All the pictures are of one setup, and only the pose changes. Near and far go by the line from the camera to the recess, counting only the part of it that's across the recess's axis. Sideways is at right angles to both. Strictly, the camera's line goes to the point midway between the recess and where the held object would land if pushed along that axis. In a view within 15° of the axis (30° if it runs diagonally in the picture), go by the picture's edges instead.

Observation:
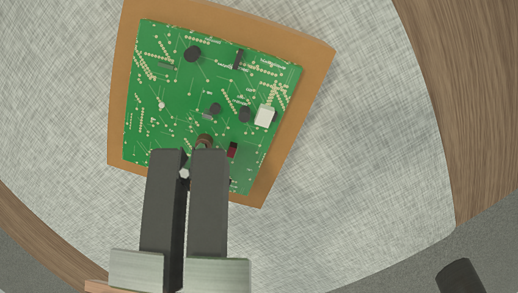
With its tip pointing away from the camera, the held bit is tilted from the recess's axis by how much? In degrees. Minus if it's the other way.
14
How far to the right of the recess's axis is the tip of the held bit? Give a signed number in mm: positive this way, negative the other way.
-1
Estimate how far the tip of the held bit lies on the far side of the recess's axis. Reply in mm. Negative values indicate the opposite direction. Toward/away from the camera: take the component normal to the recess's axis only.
-2
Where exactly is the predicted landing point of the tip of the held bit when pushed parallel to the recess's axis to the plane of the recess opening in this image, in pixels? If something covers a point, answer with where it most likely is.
(202, 142)
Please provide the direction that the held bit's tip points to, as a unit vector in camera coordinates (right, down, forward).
[0.00, -0.30, 0.95]

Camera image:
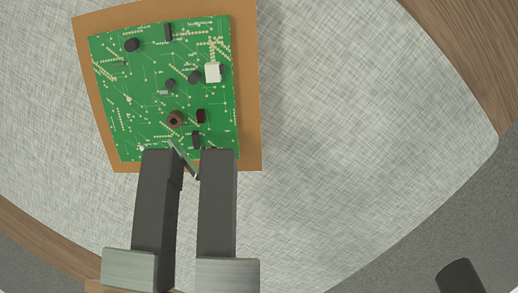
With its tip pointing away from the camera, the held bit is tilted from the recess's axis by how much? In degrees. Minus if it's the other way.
22
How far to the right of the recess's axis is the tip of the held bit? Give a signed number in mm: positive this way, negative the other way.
4
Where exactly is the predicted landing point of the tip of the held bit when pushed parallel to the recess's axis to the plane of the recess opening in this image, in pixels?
(180, 124)
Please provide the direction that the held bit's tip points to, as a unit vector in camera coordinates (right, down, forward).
[-0.57, -0.43, 0.70]

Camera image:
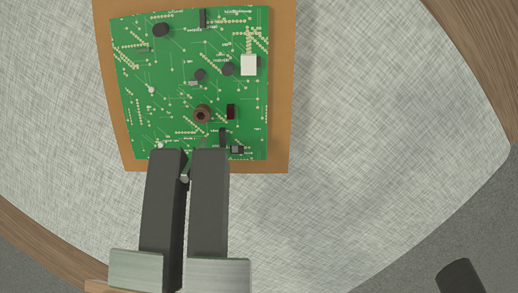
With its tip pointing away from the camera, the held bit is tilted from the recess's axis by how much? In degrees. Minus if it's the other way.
1
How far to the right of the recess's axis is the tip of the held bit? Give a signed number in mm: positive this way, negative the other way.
7
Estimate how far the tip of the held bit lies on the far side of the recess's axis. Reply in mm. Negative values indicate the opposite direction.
9
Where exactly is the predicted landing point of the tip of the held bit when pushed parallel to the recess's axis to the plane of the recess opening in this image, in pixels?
(206, 133)
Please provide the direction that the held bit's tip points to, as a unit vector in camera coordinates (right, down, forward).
[0.05, -0.46, 0.89]

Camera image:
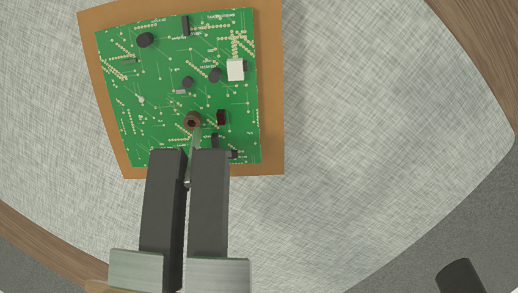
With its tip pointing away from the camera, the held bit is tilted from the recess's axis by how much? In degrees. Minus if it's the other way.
-9
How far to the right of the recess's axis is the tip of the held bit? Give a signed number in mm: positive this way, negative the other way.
5
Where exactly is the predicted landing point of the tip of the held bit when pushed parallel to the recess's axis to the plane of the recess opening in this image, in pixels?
(199, 125)
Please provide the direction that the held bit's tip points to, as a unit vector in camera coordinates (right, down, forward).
[-0.04, -0.68, 0.73]

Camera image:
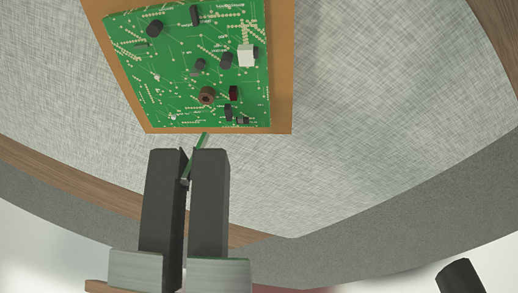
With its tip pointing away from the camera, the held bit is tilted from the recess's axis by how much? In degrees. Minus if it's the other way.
17
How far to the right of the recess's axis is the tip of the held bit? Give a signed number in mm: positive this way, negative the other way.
5
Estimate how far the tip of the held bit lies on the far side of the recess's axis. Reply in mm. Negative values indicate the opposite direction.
1
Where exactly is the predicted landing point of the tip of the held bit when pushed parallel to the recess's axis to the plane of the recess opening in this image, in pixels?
(213, 102)
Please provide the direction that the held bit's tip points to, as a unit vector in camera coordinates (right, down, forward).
[0.09, -0.57, 0.82]

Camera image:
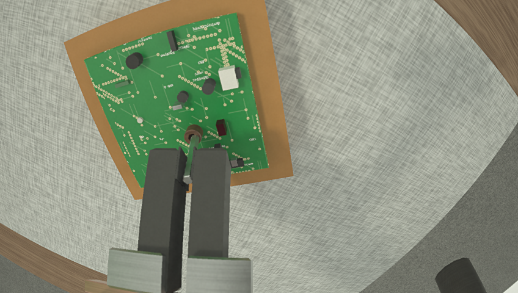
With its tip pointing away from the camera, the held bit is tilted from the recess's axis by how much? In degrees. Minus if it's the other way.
3
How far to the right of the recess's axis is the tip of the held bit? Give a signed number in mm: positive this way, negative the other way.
1
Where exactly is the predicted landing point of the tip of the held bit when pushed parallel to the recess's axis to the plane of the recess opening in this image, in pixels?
(195, 137)
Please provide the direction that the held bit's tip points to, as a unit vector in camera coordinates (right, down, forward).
[-0.12, -0.50, 0.86]

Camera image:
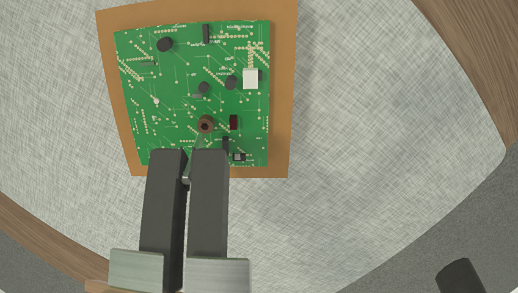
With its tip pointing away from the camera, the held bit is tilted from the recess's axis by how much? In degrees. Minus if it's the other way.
0
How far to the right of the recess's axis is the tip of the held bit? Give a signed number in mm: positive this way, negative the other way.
0
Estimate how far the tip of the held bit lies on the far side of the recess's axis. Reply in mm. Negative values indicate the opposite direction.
0
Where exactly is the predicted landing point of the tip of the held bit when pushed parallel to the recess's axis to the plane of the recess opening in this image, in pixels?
(204, 127)
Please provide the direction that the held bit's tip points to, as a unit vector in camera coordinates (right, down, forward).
[0.00, -0.53, 0.85]

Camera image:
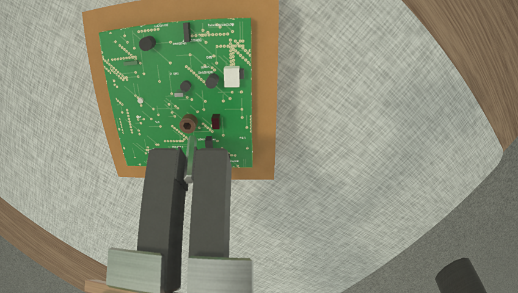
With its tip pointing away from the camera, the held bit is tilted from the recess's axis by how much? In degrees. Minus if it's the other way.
6
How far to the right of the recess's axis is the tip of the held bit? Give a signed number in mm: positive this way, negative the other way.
6
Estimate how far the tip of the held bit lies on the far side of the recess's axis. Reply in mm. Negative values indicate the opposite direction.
0
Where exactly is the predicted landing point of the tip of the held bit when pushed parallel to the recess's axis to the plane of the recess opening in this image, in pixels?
(195, 130)
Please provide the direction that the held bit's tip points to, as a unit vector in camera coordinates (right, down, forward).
[-0.17, -0.49, 0.85]
